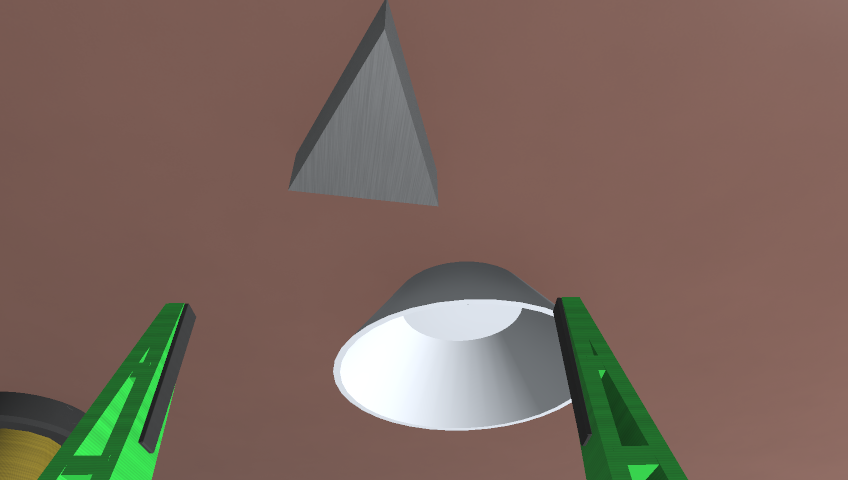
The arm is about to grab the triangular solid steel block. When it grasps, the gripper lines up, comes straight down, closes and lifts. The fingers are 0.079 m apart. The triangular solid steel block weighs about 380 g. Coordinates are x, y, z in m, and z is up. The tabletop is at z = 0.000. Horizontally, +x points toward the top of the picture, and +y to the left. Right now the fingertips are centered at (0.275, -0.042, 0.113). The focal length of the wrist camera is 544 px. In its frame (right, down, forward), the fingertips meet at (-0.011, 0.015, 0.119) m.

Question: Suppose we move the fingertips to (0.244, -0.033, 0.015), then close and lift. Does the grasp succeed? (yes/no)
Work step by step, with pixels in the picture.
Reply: Open fingertips: (264, 142) and (472, 140)
Their height above the table: 0.015 m
Way in: clear.
The fingers overlap it by 0.007 m from their tips.
Width at the pads: 0.043 m
Once gripped, the pads press on it about 25° from head-on.
Weight: about 380 g
Center of mass: (371, 133), 0.002 m horizontally from the middle of where it's gripped
The pads can hold that.
Answer: yes
